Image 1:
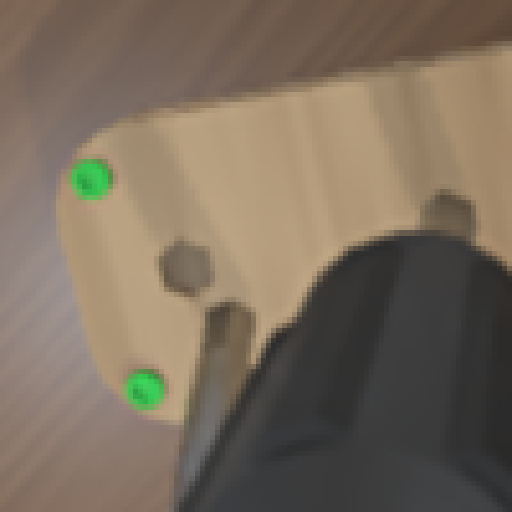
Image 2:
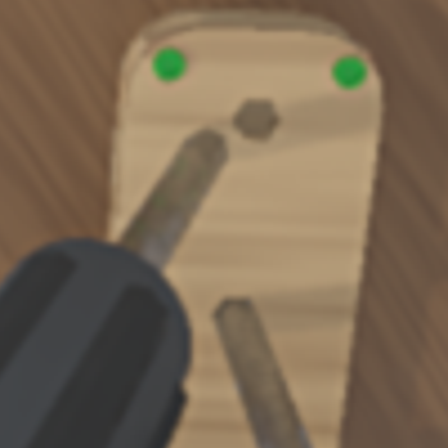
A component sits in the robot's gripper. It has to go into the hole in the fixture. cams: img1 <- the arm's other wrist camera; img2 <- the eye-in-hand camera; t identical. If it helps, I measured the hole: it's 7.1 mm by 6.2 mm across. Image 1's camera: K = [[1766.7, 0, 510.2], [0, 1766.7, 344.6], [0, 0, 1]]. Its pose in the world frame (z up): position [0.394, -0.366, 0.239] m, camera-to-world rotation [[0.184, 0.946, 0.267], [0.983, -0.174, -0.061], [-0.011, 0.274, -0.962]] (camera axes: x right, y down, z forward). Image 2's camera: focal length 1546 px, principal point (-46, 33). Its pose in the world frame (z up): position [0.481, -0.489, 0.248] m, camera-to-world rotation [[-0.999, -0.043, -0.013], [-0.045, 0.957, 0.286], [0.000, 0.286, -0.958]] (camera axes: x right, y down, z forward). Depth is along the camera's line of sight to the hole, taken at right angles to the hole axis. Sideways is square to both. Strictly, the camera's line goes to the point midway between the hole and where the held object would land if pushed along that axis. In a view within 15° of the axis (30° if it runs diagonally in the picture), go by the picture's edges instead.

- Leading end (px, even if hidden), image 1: (231, 320)
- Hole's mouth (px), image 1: (185, 268)
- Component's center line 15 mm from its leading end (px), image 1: (219, 397)
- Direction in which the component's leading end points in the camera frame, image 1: [-0.04, -0.58, 0.81]
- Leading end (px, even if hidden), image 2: (207, 147)
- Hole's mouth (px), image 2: (256, 120)
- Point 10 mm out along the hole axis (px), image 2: (269, 145)
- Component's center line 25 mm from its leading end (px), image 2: (170, 207)
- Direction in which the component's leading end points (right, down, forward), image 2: [0.34, -0.24, 0.91]
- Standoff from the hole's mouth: 1 mm
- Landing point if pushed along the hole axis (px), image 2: (206, 144)
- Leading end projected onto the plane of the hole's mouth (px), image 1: (232, 317)
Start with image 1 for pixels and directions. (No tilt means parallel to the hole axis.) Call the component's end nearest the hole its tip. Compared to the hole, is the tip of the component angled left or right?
Left.
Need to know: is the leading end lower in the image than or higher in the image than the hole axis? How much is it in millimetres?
6 mm lower
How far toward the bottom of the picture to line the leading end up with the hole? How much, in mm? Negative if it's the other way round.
-6
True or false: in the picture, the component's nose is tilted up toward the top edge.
True
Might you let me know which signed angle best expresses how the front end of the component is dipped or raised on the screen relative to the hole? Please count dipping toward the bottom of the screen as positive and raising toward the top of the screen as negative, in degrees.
-20°
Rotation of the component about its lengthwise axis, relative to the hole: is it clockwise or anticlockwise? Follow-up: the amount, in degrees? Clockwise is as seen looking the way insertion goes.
20° clockwise
